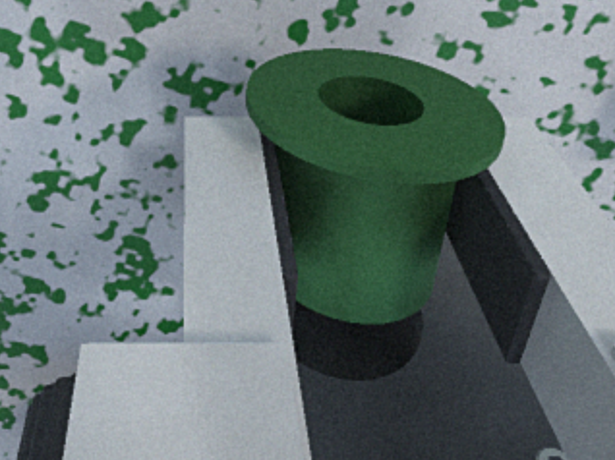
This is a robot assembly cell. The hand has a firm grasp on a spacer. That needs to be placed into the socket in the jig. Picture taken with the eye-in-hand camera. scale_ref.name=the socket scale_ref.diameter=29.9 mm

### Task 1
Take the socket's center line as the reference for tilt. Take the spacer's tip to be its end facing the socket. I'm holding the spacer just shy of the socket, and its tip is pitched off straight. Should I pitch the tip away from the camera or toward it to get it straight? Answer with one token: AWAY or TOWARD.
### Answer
AWAY

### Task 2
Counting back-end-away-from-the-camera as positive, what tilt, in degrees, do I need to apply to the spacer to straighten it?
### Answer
-7 degrees

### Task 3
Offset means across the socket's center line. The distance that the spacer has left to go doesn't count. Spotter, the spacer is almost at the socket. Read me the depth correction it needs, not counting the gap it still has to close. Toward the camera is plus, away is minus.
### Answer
-2.3 mm

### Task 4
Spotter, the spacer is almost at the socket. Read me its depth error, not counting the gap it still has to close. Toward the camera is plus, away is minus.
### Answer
+2.3 mm

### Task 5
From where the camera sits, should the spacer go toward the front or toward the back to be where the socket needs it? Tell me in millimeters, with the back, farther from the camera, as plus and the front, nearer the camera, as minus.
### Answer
+2.3 mm
